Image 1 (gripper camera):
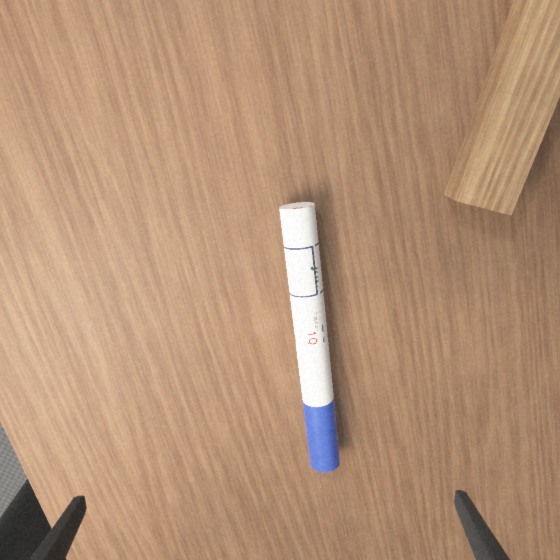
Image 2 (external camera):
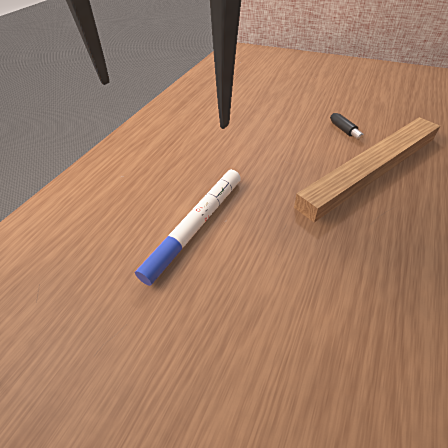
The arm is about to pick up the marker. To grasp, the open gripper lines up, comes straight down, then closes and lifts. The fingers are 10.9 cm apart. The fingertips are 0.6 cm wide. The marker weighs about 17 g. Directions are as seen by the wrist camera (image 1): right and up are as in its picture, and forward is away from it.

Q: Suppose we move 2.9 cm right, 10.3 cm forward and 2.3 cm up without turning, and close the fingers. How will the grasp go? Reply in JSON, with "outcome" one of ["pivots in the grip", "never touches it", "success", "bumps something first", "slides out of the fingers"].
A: {"outcome": "success"}

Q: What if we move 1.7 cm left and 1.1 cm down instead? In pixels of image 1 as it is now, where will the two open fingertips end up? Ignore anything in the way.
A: (28, 540) and (396, 536)

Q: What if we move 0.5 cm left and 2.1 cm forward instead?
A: (96, 474) and (419, 470)

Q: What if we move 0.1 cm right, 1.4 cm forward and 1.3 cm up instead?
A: (107, 443) and (443, 438)
